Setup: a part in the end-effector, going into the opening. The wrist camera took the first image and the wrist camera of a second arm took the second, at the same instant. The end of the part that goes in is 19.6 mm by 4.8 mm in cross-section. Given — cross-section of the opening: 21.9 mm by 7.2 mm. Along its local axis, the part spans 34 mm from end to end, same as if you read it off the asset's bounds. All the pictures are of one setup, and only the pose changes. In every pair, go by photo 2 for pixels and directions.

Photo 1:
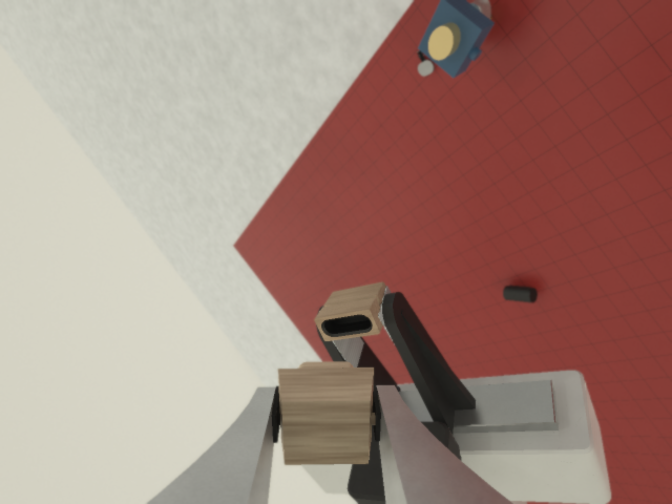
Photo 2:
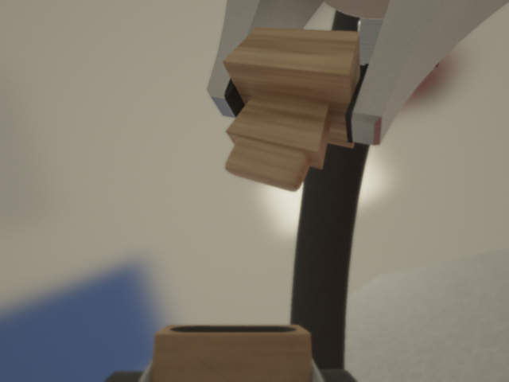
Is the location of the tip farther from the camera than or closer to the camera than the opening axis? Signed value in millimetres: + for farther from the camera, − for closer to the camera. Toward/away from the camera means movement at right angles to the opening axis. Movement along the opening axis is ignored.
3.4
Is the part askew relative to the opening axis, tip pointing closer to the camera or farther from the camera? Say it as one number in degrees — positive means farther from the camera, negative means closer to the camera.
0

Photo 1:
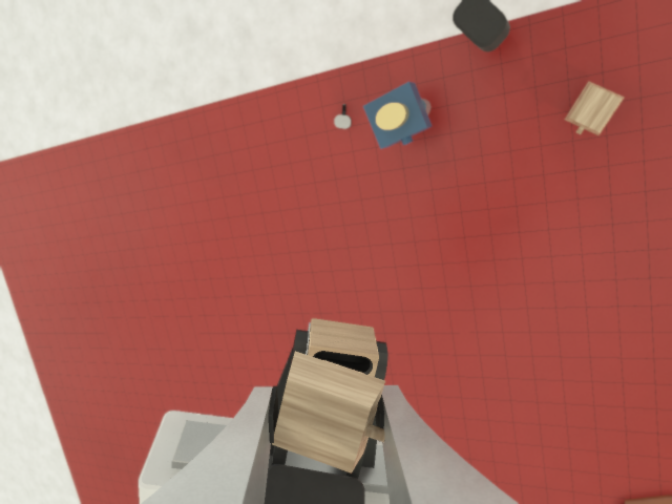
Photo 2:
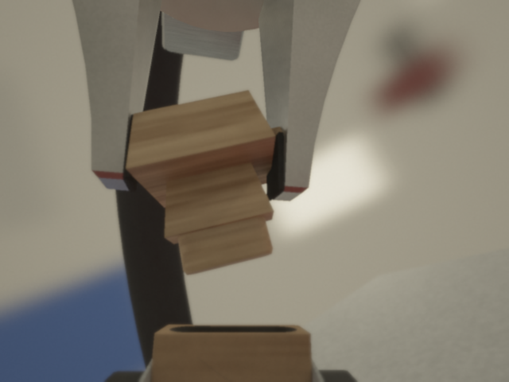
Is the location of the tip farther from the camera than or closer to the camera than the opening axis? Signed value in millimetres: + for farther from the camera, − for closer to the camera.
4.2
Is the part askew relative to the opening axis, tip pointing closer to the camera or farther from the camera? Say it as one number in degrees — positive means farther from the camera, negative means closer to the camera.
-4
